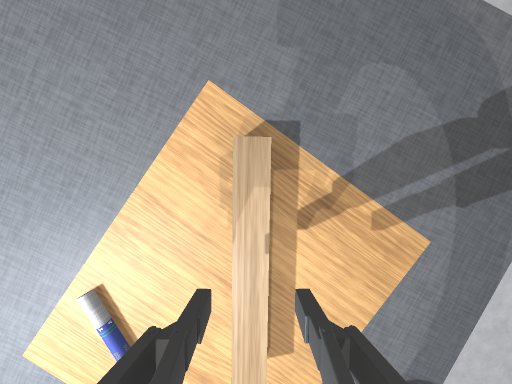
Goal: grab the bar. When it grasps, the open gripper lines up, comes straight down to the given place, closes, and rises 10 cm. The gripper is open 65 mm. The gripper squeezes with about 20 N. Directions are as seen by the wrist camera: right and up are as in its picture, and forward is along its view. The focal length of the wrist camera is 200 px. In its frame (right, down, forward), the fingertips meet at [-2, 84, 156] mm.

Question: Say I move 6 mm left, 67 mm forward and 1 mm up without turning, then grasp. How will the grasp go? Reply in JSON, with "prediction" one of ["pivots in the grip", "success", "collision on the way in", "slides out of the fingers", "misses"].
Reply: {"prediction": "success"}

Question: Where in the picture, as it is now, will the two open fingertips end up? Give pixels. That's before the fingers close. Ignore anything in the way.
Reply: [219, 266] and [278, 266]

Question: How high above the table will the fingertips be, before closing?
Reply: 14 mm

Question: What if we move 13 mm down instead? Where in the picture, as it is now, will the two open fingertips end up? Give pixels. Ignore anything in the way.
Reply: [211, 317] and [295, 316]

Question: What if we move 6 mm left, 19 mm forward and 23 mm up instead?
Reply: [209, 261] and [283, 261]
